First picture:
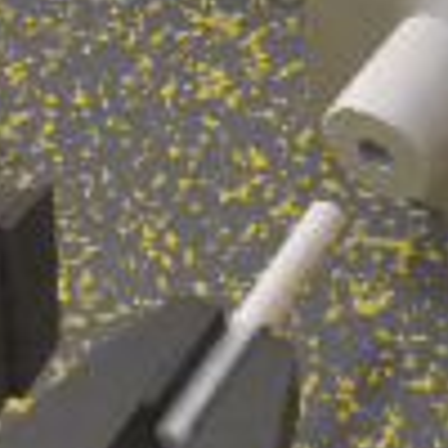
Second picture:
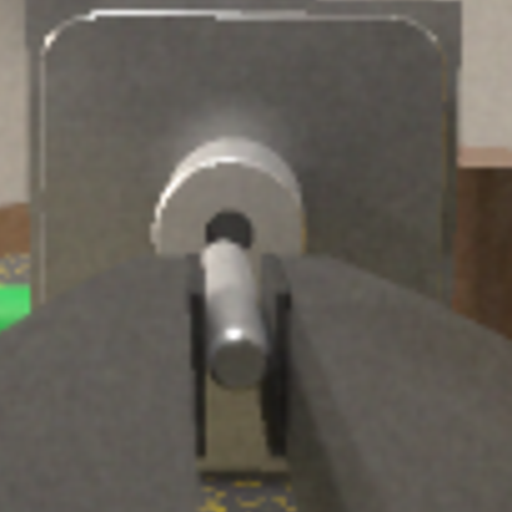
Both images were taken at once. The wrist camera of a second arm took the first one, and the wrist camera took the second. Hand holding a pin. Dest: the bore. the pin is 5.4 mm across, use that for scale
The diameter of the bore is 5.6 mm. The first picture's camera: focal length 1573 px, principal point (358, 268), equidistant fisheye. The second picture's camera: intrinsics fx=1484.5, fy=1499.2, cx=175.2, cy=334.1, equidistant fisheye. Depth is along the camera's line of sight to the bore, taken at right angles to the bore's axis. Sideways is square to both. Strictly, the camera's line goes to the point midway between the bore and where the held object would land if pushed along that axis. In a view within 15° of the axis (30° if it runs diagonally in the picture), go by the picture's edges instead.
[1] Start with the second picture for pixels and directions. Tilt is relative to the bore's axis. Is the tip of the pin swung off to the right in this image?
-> No.
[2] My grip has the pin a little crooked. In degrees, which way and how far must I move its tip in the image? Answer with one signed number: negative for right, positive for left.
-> -4°
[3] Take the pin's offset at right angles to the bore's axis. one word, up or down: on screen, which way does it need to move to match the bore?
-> up
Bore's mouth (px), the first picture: (374, 154)
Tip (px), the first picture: (331, 212)
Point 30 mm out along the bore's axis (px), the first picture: (250, 311)
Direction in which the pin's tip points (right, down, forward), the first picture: [0.48, -0.72, 0.50]
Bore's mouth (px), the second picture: (229, 234)
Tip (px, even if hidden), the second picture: (223, 265)
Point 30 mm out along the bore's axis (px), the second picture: (220, 291)
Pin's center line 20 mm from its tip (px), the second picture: (230, 306)
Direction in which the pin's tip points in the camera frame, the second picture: [0.00, -0.24, 0.97]
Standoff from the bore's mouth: 10 mm
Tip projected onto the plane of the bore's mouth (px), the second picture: (226, 247)
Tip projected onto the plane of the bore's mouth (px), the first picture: (372, 160)
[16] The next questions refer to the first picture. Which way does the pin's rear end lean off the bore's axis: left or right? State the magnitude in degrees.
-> 3° right
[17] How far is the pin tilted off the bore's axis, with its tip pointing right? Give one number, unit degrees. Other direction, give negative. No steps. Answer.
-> -3
